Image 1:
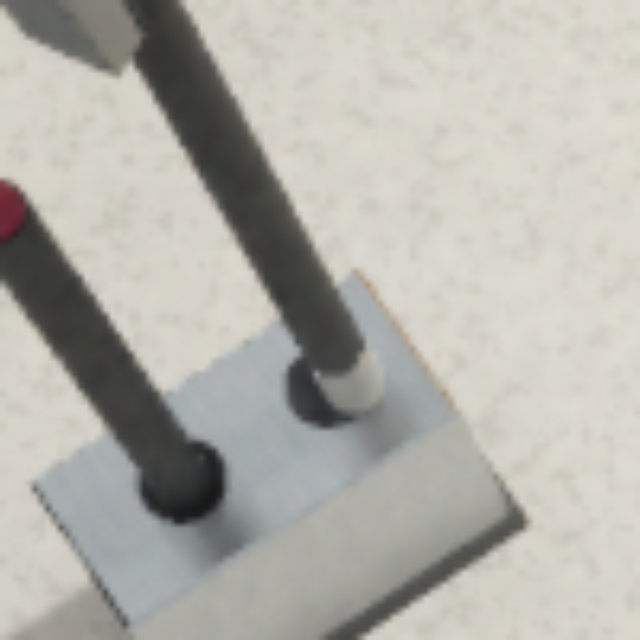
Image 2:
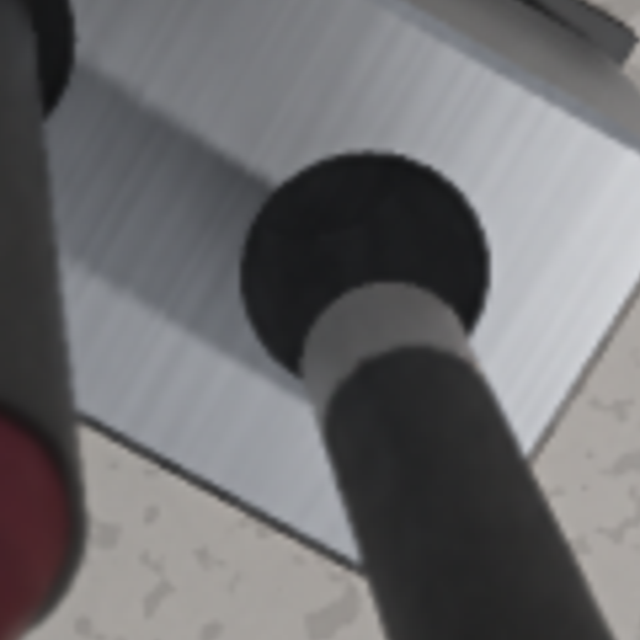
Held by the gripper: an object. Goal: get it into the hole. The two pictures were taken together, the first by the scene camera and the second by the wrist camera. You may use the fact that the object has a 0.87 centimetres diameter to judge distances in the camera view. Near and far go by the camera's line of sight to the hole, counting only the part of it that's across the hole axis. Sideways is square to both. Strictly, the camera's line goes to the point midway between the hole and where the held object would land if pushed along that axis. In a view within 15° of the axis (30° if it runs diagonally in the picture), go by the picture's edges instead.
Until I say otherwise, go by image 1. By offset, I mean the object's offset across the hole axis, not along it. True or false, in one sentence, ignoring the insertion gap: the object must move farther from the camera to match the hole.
True, it must move farther from the camera.
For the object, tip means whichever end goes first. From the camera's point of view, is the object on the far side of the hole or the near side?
The near side
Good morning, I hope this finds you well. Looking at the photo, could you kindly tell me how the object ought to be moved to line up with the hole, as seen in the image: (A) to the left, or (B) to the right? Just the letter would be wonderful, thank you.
A
